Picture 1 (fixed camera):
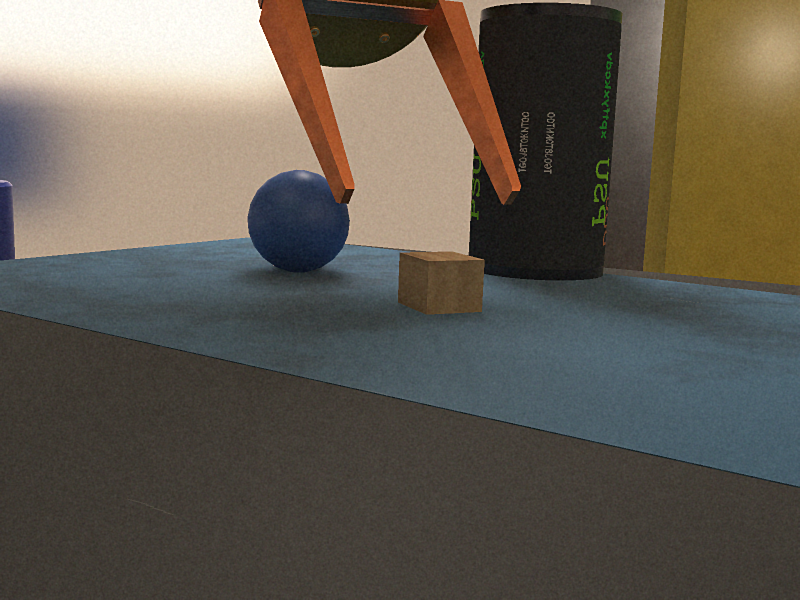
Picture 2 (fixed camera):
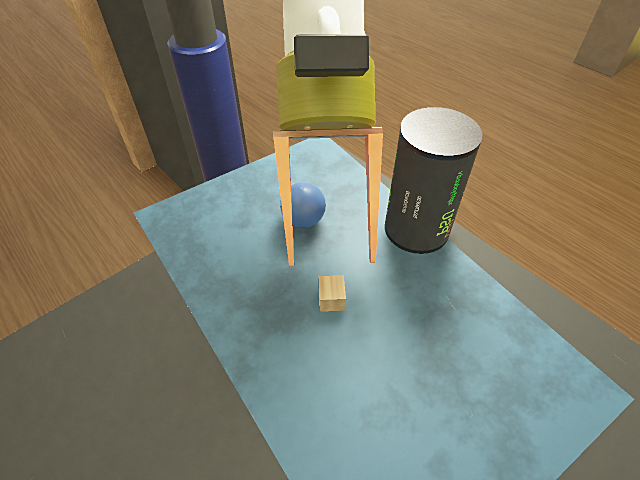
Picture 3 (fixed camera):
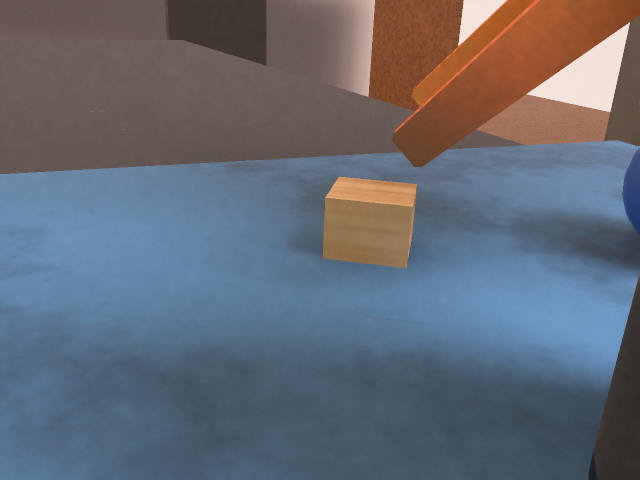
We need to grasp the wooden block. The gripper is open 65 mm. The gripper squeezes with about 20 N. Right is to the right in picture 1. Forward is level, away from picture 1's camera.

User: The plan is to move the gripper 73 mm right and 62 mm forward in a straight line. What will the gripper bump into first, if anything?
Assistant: The can
